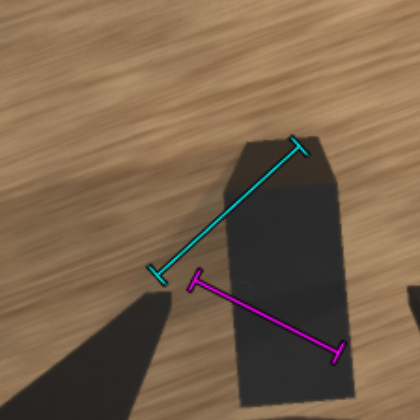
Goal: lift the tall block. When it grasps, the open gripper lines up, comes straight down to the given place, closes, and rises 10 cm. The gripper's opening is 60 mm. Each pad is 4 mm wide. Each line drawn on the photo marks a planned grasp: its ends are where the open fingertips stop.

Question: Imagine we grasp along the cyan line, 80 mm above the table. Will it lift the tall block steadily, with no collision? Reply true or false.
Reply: false
